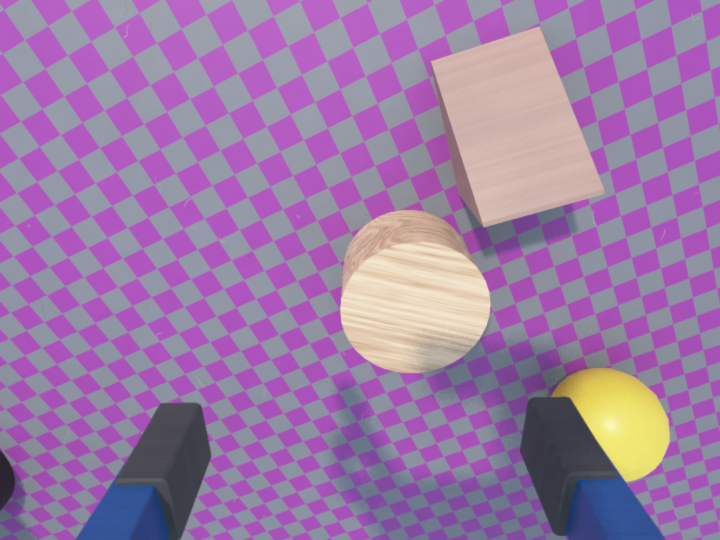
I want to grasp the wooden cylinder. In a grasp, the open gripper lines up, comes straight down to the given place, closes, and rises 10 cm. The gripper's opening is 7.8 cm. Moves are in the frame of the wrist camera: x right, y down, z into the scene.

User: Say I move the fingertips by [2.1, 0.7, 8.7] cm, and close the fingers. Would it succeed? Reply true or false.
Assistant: false
